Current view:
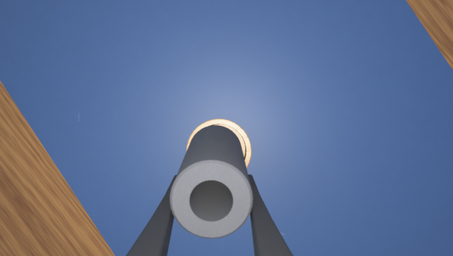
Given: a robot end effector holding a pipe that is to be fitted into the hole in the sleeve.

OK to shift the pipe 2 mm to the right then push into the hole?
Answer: Not yet. Swing the pipe's tail end 10 degrees toward the top of the picture, pivoting on its leading end. Then make that move, and slide it straight in.

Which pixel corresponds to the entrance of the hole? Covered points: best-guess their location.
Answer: (218, 151)

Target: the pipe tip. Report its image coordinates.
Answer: (215, 151)

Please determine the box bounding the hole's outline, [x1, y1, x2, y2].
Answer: [191, 123, 246, 178]

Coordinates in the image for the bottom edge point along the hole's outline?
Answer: (218, 178)

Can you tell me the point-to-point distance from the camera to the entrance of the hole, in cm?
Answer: 20.1 cm

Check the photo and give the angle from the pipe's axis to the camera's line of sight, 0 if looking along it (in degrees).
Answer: 14 degrees

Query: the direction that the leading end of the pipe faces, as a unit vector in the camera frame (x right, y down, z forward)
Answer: [-0.01, -0.18, 0.98]

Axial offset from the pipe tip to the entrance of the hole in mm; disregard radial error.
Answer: Can't tell exactly when looking along the axis: probably 0 to 21 mm. A look from the side would help.

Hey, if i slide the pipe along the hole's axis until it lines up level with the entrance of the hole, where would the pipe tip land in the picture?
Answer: (215, 150)
